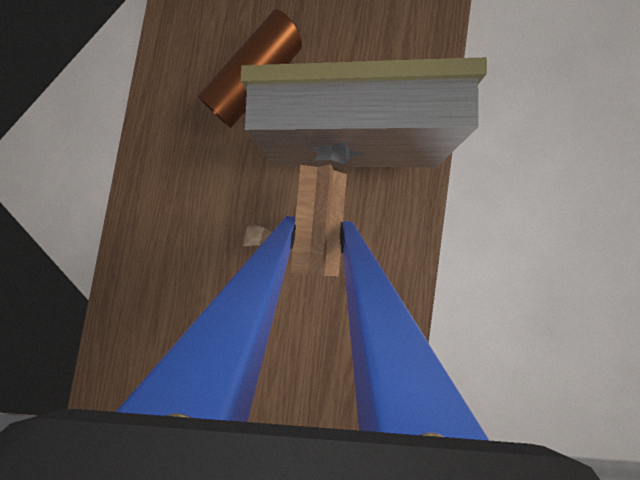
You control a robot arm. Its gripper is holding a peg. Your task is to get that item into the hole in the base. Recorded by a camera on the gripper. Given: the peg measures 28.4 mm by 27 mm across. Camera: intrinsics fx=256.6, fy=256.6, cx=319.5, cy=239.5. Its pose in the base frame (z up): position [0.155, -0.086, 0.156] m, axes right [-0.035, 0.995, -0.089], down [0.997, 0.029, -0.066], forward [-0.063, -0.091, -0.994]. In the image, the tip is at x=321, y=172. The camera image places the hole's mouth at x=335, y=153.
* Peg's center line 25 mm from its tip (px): x=318, y=213
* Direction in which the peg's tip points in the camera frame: [0.09, -0.99, 0.06]
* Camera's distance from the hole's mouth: 16.2 cm
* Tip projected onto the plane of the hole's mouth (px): x=322, y=153
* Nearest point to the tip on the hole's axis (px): x=335, y=172
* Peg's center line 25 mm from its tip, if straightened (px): x=320, y=213
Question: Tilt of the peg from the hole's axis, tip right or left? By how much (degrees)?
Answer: 3 degrees right
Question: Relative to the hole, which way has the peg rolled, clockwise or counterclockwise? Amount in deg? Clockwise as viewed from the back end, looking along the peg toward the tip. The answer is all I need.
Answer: 6 degrees clockwise
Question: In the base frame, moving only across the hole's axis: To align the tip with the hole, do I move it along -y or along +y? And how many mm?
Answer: 8.0 mm +y
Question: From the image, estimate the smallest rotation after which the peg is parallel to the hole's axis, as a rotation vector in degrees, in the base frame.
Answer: [0, 0, 3]
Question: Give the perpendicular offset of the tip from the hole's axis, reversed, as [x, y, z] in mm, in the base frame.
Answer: [0.0, 8.0, -1.2]
